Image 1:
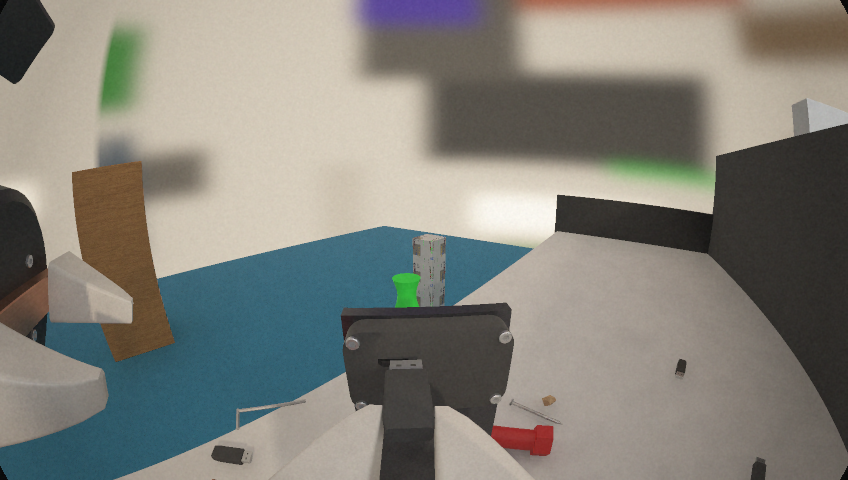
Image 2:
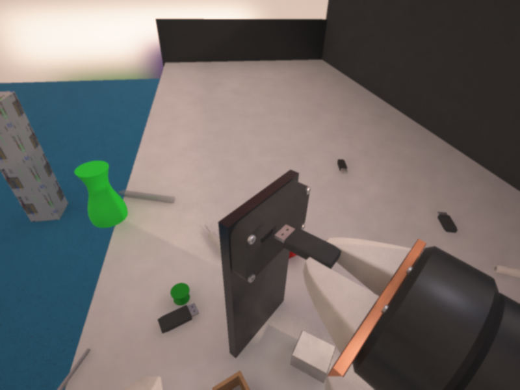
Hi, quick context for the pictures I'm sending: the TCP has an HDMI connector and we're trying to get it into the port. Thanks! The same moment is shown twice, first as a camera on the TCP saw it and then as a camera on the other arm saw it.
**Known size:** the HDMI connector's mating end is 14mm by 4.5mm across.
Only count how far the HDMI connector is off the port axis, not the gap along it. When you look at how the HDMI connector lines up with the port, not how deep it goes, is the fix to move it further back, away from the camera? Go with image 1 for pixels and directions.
Yes

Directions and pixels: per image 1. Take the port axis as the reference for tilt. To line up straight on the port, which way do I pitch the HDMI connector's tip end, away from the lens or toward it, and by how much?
Toward the lens, 2°

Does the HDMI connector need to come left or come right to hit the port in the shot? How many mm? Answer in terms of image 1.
Left, 5.7 mm

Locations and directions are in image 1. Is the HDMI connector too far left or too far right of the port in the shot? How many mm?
Right, 5.7 mm

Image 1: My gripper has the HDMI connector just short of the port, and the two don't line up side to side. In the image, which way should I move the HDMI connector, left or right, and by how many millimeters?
Left, 5.7 mm
